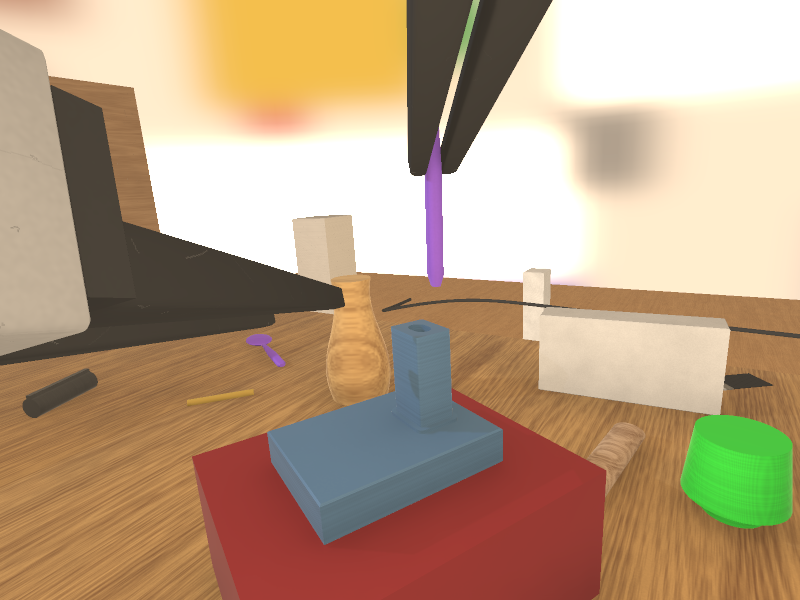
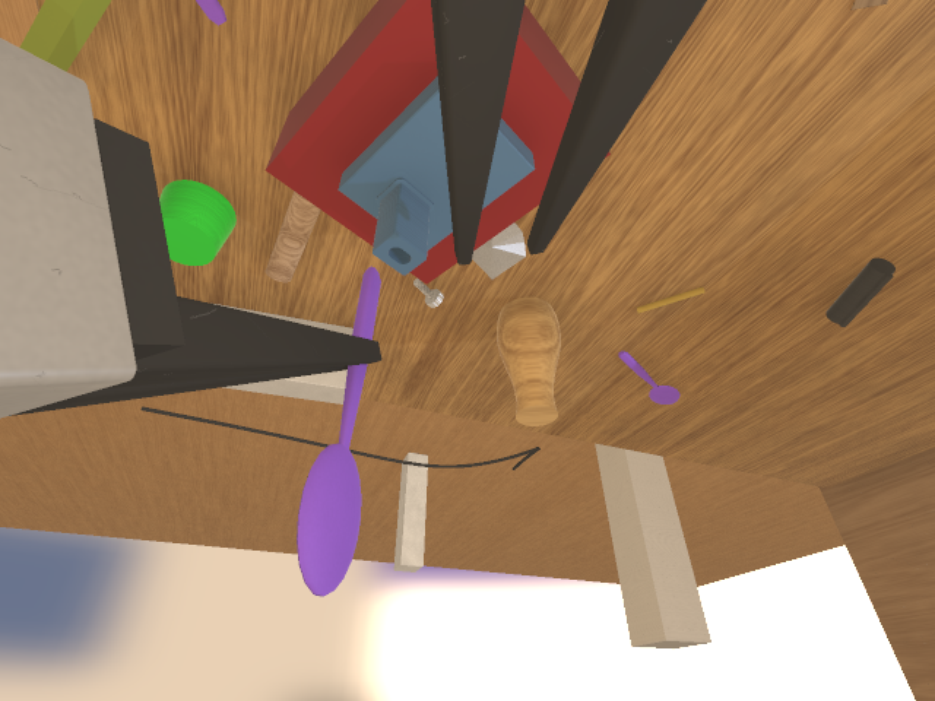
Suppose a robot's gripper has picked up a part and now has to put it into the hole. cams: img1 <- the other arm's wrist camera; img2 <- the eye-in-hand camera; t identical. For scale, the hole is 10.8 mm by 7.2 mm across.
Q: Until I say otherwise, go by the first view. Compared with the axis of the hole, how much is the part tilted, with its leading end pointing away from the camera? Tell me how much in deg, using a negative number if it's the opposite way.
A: -0.6
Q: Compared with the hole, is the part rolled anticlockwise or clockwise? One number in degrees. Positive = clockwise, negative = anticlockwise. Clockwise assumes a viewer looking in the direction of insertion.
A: 21.6
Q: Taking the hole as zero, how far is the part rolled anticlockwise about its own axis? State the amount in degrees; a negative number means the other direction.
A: -21.6
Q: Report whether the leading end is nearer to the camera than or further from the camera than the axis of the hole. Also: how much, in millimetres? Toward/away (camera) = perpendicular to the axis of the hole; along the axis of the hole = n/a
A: nearer, 10 mm
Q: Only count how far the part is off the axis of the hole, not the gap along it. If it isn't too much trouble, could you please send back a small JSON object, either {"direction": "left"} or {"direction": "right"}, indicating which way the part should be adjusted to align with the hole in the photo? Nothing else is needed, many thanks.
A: {"direction": "left"}
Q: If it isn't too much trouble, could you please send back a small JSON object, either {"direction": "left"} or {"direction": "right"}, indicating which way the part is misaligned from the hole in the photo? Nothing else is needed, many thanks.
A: {"direction": "right"}
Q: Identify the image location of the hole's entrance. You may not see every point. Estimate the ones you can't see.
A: (419, 328)
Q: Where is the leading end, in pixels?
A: (435, 285)
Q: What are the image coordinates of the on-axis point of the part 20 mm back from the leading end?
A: (434, 228)
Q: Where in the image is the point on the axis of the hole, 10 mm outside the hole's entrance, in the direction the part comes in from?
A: (418, 302)
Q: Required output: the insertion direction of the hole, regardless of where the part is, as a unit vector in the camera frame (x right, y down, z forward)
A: [0.06, 0.97, 0.24]
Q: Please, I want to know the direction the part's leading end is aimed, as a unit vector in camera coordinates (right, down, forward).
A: [0.04, 0.97, 0.23]
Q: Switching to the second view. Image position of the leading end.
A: (373, 271)
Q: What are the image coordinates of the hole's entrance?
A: (399, 255)
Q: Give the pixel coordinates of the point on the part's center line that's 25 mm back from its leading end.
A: (365, 319)
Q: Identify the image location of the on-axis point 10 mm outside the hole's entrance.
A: (397, 272)
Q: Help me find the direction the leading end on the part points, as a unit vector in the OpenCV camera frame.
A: [0.01, -0.81, 0.59]
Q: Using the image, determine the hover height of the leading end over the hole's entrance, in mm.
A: 19 mm
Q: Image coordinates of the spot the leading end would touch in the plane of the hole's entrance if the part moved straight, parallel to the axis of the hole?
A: (378, 240)
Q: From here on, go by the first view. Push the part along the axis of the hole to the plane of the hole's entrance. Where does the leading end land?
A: (437, 335)
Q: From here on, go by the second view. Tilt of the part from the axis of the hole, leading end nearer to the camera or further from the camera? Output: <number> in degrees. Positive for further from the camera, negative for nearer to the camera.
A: -0.9
